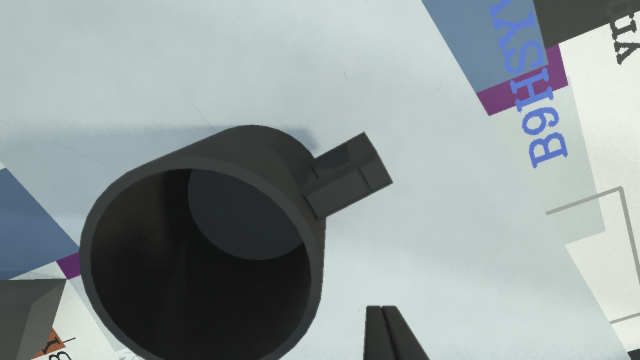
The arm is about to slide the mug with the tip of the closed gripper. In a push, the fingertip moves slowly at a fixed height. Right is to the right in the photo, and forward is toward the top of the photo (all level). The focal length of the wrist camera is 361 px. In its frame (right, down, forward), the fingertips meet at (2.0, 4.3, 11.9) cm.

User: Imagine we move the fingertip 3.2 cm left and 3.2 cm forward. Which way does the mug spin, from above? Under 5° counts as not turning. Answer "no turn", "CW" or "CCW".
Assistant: CCW
